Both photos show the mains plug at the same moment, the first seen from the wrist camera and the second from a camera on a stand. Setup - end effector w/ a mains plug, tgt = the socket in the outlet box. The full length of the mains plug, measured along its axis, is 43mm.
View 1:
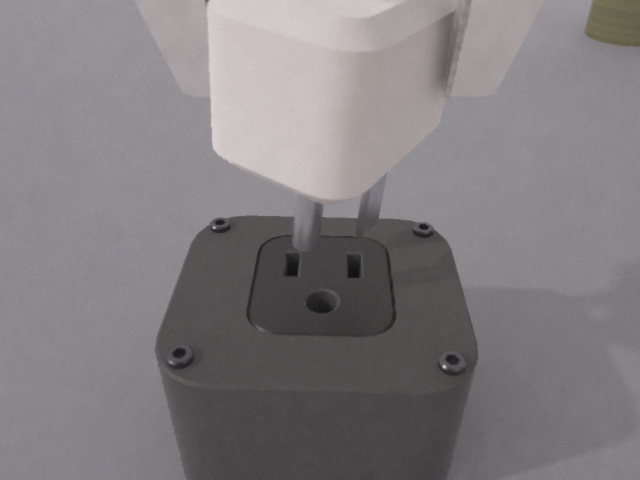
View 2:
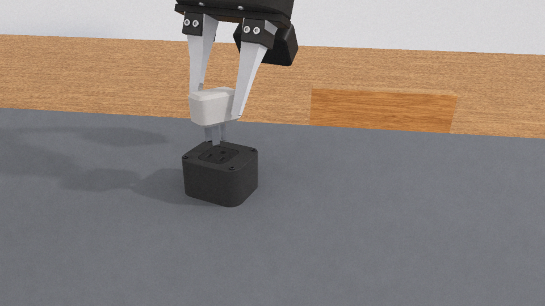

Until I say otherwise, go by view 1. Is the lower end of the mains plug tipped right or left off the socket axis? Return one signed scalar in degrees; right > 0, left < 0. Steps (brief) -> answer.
Lower end at [323, 229]
30 mm back along its center line: [341, 70]
If it were straight, that would be at [325, 67]
The difference has a component of 15.8 px right
At about 6.65 px/mm, that's 15.8 / 6.65 = 2.4 mm
Its top leans asin(2.4 / 30) = 5° that way, so its lower end points left
Final answer: -5
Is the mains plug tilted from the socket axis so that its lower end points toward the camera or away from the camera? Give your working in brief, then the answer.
Lower end at [323, 229]
30 mm back along its center line: [341, 70]
If it were straight, that would be at [325, 67]
The difference has a component of 2.7 px toward the camera
At about 2.25 px/mm, that's 2.7 / 2.25 = 1.2 mm
Its top leans asin(1.2 / 30) = 2° that way, so its lower end points away from the camera
Final answer: away
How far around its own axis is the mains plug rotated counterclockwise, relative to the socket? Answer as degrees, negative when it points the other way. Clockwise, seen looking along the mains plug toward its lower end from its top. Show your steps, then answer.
Across its lower end, its midline runs from [291, 214] to [356, 244]
Matched to the socket, that would run from [284, 225] to [361, 232]
So it's rolled about 30° clockwise
Final answer: -30
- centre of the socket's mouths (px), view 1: [322, 280]
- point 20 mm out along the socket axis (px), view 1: [323, 192]
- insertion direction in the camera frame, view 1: [-0.01, 0.81, 0.58]
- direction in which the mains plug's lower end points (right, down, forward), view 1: [-0.09, 0.79, 0.61]
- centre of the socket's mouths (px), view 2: [218, 154]
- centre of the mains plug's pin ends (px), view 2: [218, 141]
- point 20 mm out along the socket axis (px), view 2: [217, 133]
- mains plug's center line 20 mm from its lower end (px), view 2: [216, 118]
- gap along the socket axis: 12.3 mm
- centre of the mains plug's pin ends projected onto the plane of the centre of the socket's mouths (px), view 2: [218, 154]
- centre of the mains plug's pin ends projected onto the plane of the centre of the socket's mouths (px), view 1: [322, 280]
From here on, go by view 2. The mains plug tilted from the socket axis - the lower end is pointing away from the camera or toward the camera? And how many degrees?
toward, 4°
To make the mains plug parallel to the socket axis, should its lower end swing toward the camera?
no
